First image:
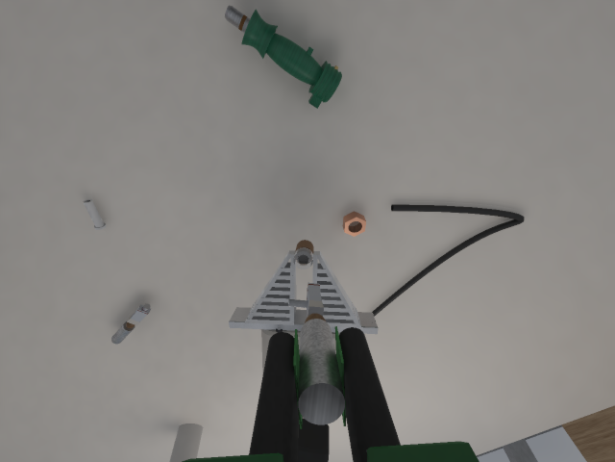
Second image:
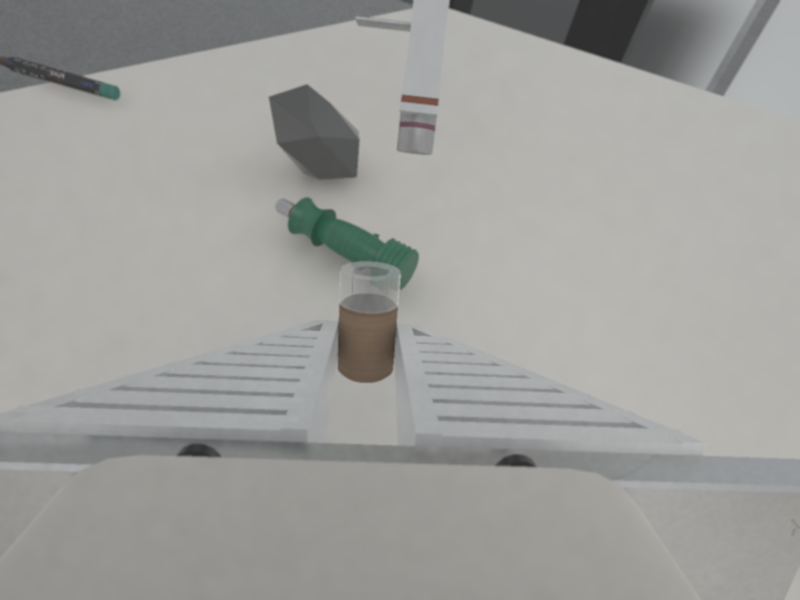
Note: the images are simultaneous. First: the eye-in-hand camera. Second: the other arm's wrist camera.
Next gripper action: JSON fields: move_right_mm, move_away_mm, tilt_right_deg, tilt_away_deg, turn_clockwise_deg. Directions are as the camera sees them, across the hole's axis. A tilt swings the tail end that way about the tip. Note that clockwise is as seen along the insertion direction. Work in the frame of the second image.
{"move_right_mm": -7.0, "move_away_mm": 6.5, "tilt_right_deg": -2, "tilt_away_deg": -8, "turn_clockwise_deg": 0}
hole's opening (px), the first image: [303, 260]
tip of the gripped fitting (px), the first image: [312, 289]
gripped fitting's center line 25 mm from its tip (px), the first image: [314, 309]
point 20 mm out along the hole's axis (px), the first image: [301, 274]
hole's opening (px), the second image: [370, 270]
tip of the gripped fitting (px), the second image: [414, 152]
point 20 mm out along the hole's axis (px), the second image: [375, 172]
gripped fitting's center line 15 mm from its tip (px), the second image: [424, 63]
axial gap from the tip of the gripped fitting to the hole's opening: 24.8 mm
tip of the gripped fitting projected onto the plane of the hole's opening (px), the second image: [404, 282]
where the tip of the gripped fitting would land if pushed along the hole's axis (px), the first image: [313, 270]
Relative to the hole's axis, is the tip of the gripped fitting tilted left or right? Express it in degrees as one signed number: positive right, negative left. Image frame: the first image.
-2.2
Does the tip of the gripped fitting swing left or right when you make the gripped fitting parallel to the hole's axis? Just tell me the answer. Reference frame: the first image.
right
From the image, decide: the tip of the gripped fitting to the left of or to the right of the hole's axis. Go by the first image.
right
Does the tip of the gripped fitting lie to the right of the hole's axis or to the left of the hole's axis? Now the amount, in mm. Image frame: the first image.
7.2 mm right
